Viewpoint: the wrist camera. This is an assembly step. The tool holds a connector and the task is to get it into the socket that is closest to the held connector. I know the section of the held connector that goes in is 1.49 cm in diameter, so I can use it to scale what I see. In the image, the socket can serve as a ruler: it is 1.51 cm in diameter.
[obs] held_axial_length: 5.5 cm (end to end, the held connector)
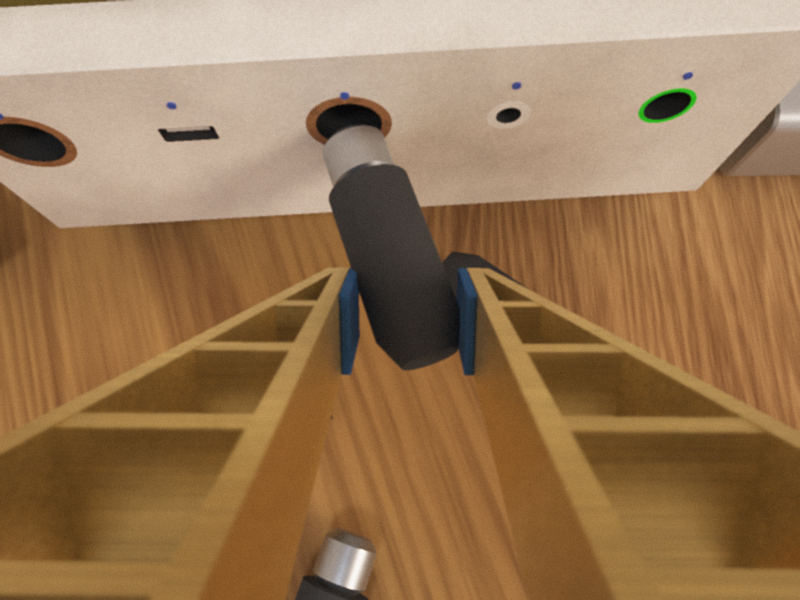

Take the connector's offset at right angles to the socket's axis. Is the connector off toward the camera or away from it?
away

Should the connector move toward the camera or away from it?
toward

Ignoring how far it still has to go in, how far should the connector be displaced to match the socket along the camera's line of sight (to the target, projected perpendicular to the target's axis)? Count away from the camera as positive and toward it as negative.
-3.4 mm

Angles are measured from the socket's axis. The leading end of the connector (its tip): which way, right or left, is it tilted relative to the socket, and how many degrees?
Left, 15°

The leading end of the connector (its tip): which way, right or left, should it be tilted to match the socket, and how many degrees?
Right, 15°
